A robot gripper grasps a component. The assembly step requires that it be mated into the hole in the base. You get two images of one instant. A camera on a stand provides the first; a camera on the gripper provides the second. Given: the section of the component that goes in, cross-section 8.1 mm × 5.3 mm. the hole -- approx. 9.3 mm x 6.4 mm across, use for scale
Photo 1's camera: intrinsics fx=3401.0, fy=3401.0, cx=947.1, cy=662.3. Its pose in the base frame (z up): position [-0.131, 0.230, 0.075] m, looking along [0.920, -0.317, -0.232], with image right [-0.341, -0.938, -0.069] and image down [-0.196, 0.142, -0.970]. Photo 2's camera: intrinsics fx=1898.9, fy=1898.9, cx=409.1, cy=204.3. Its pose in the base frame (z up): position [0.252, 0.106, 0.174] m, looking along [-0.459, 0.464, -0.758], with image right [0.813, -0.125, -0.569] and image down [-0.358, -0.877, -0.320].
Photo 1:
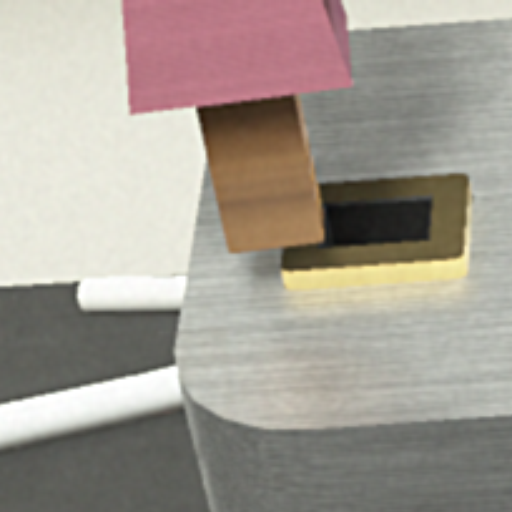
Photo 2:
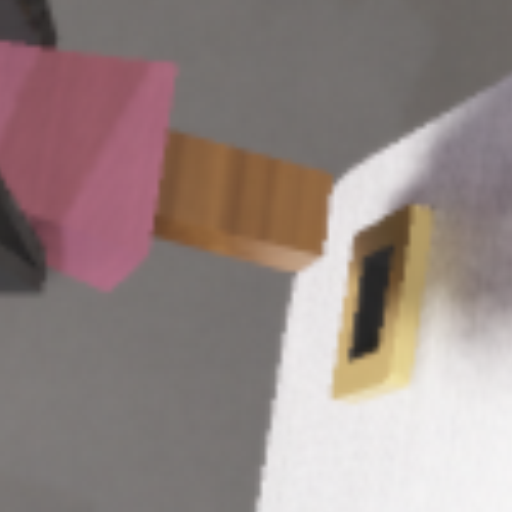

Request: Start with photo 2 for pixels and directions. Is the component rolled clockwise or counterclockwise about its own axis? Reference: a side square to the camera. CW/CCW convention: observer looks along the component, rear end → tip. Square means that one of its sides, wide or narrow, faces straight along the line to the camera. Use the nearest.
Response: Counterclockwise

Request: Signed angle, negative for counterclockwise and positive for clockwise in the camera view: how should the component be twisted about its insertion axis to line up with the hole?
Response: 6°

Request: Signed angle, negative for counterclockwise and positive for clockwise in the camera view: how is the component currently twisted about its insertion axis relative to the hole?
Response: -6°

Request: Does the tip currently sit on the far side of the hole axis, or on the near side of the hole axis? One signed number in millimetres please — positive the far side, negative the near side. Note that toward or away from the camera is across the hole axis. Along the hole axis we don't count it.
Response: 8

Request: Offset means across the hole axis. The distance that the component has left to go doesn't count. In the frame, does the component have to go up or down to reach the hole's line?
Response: It has to go down in the frame.

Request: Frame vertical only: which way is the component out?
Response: Toward the top
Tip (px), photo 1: (276, 231)
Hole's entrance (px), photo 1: (376, 221)
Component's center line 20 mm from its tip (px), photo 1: (233, 32)
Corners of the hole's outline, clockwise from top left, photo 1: (325, 204), (430, 196), (427, 239), (320, 246)
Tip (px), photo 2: (318, 224)
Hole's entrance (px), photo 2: (370, 303)
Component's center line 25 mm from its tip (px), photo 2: (53, 155)
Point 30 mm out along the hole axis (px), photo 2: (41, 222)
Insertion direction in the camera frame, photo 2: [0.90, 0.24, 0.37]
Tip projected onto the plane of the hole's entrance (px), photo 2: (356, 234)
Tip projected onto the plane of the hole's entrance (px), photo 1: (283, 267)
